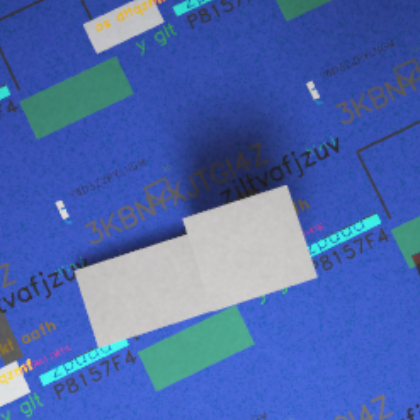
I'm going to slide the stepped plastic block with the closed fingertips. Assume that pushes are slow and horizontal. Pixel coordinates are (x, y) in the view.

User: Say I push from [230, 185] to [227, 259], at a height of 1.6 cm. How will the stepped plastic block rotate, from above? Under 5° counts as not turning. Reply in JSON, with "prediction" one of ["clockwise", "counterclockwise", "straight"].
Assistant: {"prediction": "straight"}
